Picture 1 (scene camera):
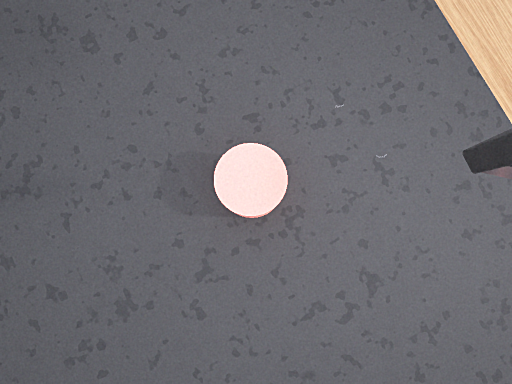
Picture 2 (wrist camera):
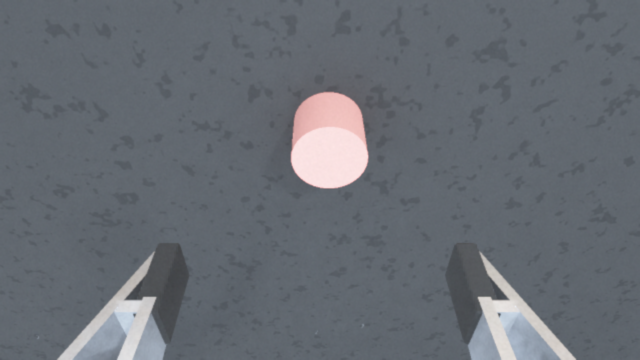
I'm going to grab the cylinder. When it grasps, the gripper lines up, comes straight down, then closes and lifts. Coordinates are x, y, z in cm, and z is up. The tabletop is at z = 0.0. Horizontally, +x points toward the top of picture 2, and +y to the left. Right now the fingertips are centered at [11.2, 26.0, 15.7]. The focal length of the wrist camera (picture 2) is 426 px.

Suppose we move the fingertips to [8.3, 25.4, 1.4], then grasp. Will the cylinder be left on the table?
Yes.

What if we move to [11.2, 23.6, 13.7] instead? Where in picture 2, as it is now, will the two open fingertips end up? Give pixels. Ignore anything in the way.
[273, 211] and [507, 212]

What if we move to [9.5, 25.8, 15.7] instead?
[203, 293] and [446, 293]

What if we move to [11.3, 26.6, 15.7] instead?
[165, 256] and [430, 256]

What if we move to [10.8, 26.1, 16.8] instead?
[173, 299] and [451, 299]

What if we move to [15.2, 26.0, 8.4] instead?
[210, 29] and [423, 30]

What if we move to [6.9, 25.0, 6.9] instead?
[261, 179] and [411, 179]
